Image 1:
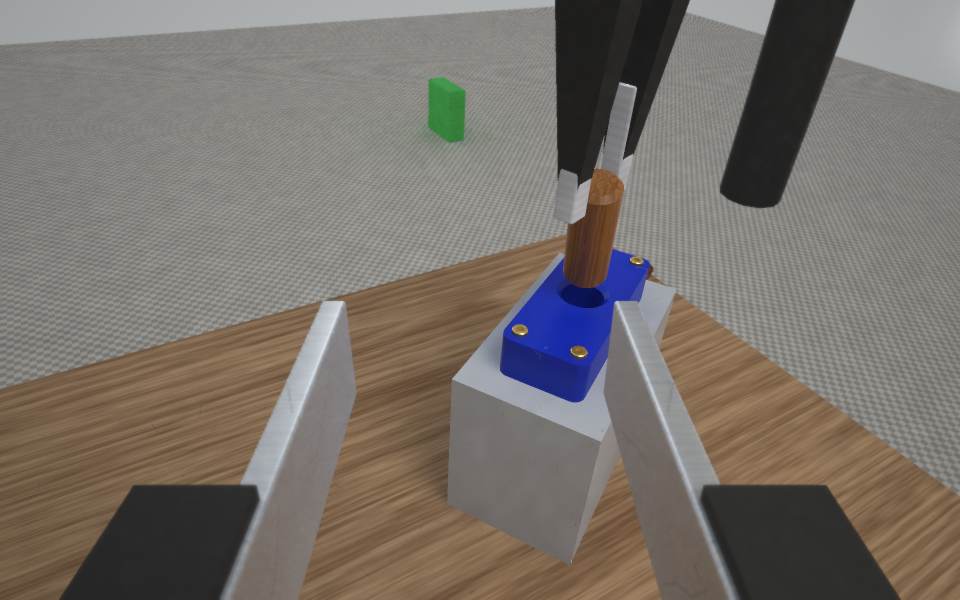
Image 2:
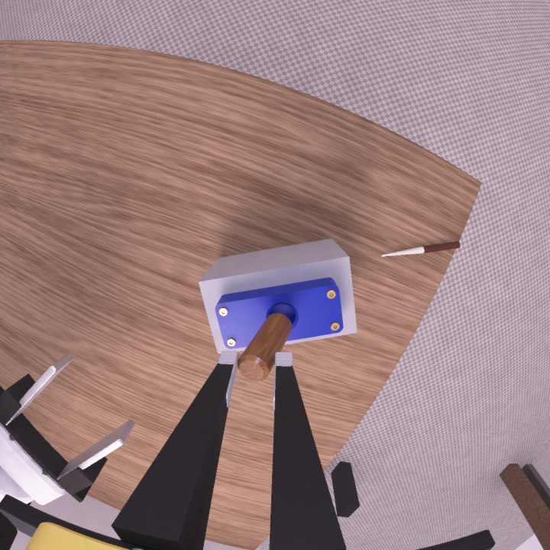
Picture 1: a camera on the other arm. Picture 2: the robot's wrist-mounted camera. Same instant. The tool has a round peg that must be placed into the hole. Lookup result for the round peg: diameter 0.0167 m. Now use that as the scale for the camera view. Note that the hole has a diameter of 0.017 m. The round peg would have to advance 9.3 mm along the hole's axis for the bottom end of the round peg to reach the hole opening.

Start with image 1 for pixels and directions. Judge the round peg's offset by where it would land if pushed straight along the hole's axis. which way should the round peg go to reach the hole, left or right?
right
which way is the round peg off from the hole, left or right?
left
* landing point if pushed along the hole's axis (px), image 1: (581, 293)
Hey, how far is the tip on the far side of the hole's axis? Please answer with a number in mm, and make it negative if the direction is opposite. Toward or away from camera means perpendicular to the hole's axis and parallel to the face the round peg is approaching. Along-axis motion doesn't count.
-1.4
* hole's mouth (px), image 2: (282, 317)
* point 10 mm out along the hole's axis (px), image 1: (587, 270)
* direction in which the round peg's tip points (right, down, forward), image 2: [0.31, -0.36, 0.88]
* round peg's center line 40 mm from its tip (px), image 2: (256, 362)
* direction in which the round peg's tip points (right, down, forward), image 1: [0.04, 0.60, 0.80]
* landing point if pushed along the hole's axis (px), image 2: (279, 317)
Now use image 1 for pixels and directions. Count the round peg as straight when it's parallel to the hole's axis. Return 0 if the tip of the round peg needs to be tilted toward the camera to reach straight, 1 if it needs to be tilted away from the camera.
0
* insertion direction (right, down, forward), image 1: [-0.05, 0.81, 0.59]
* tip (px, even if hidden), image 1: (584, 274)
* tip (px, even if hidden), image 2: (279, 323)
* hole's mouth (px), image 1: (583, 292)
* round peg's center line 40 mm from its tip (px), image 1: (596, 197)
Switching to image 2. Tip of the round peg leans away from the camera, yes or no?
No
